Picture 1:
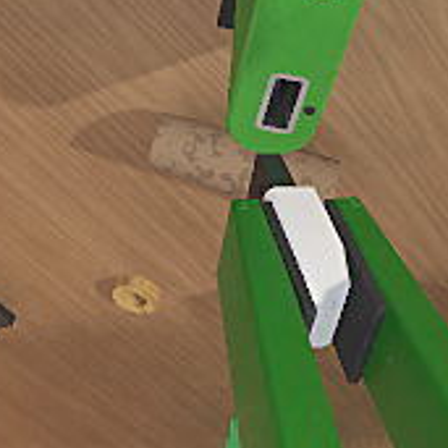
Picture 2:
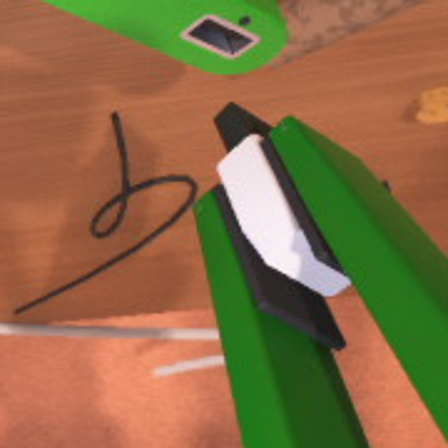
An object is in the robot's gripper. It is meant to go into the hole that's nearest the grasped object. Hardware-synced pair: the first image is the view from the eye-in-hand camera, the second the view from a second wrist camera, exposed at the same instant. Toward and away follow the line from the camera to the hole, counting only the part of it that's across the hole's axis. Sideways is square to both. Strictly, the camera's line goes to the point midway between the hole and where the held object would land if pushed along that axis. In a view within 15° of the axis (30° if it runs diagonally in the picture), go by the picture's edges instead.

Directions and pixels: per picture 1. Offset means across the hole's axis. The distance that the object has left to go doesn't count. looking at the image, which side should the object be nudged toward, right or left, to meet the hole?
right

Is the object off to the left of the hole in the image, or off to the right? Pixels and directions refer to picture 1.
It's off to the left.

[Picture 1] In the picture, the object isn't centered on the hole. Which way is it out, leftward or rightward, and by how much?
Leftward, 3 mm

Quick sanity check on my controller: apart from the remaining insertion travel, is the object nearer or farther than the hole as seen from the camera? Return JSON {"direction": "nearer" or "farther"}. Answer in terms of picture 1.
{"direction": "farther"}

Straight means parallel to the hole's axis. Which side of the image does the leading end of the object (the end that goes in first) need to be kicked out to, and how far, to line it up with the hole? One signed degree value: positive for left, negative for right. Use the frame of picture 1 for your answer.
-18°

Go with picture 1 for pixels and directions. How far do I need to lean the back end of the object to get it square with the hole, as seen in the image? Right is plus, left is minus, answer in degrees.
-18°

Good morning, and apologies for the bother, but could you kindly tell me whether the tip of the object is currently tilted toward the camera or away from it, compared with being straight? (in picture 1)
Away

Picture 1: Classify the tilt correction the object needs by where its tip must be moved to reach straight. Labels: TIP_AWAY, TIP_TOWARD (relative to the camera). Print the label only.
TIP_TOWARD
